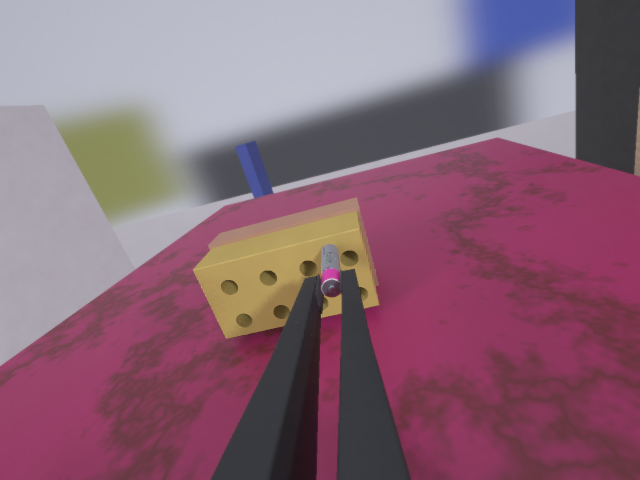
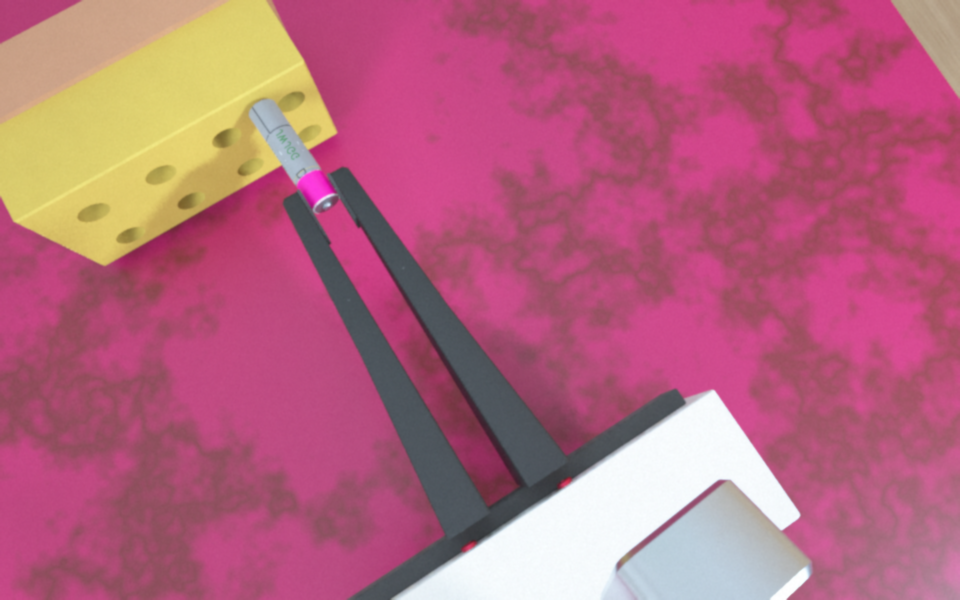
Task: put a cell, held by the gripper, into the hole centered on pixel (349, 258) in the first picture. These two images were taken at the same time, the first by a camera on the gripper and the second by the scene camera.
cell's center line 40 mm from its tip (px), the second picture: [320, 195]
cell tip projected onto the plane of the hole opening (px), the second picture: [259, 104]
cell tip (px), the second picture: [261, 108]
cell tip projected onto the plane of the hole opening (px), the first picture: [329, 250]
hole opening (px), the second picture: [291, 102]
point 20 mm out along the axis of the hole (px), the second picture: [317, 144]
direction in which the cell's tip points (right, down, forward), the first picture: [-0.03, -0.34, 0.94]
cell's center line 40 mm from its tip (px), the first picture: [331, 284]
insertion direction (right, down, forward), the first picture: [0.02, -0.36, 0.93]
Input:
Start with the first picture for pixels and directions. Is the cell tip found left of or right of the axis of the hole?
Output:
left
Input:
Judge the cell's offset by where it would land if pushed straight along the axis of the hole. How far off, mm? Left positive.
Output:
12.1 mm
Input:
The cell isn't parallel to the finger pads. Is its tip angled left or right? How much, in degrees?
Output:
left, 3°
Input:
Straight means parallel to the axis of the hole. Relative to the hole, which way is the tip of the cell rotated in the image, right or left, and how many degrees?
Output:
Left, 3 degrees
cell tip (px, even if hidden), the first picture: [329, 251]
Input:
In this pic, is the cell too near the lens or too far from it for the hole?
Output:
Too near
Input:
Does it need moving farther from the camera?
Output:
Yes.
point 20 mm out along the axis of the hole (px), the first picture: [350, 274]
